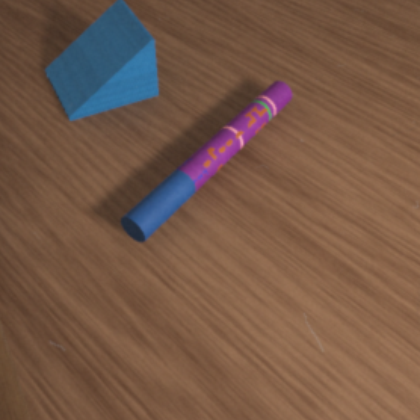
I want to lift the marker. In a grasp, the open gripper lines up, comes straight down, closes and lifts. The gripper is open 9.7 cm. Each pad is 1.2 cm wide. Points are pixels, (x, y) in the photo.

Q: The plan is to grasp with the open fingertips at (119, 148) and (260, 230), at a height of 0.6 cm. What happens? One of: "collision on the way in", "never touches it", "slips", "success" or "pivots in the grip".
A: success
